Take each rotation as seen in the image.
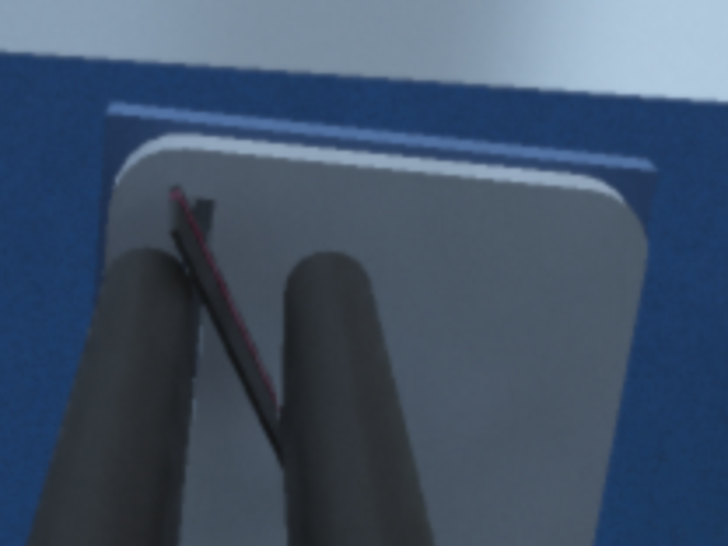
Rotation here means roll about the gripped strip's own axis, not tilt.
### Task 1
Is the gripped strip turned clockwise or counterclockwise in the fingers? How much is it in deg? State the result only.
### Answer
counterclockwise, 25.6°
